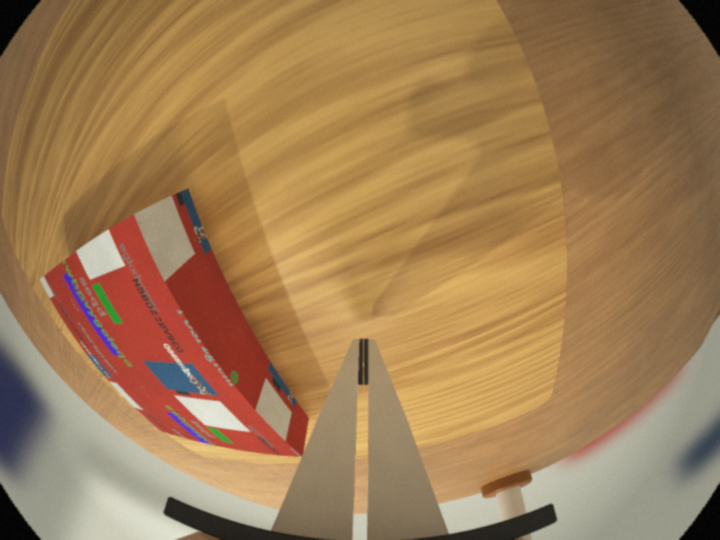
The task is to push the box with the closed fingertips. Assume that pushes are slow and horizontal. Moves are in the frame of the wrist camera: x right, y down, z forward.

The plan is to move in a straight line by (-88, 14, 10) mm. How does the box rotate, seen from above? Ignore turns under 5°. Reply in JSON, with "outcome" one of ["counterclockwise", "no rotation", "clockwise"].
{"outcome": "no rotation"}

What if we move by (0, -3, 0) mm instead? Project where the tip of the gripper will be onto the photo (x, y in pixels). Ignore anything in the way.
(363, 334)

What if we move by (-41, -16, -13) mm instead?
(243, 303)

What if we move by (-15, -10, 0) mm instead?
(324, 315)

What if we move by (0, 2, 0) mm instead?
(363, 347)
